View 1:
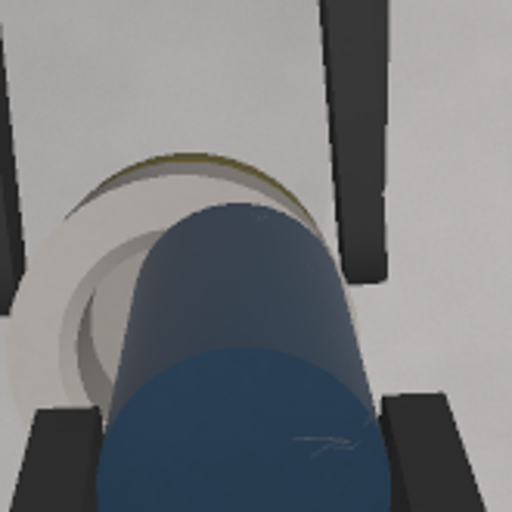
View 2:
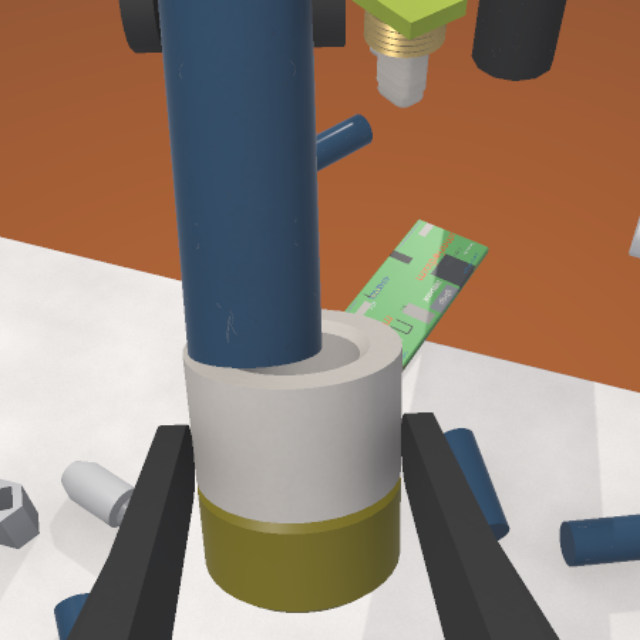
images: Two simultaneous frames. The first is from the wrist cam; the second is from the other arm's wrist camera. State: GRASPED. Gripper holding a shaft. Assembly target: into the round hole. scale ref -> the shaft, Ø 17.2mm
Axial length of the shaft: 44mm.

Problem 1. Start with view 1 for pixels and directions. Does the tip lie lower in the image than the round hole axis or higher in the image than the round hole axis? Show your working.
Tip at [238, 308], round hole at [183, 353]
Gap along the axis ≈ 1.0 mm
Pushed straight in, it lands at [238, 306]
Its miss has a component of 47.5 px toward the top of the picture
Scale that way ≈ 12.13 px/mm
Offset = 47.5 / 12.13 = 3.9 mm
Answer: Higher

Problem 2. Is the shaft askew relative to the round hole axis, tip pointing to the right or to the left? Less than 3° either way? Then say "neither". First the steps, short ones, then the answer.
Tip at [238, 308]
30 mm back along its center line: [241, 417]
If it were straight, that would be at [241, 371]
The difference has a component of 0.1 px to the right
At about 15.25 px/mm, that's 0.1 / 15.25 = 0.0 mm
Its rear end leans asin(0.0 / 30) = 0° that way
Answer: neither

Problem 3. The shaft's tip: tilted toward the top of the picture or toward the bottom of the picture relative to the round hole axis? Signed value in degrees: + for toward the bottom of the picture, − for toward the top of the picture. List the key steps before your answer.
Tip at [238, 308]
30 mm back along its center line: [241, 417]
If it were straight, that would be at [241, 371]
The difference has a component of 46.6 px toward the bottom of the picture
At about 15.09 px/mm, that's 46.6 / 15.09 = 3.1 mm
Its rear end leans asin(3.1 / 30) = 6° that way, so its tip points toward the top of the picture
Answer: -6

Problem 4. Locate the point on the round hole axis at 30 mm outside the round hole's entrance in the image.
[173, 427]

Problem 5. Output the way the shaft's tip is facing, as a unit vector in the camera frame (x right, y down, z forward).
[-0.01, -0.28, 0.96]

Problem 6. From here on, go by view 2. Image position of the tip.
[255, 348]

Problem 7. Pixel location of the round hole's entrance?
[292, 344]

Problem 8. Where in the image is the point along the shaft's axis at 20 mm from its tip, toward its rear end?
[246, 188]

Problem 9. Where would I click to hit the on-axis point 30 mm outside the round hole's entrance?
[280, 106]

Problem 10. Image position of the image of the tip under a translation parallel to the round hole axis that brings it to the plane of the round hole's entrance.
[255, 356]
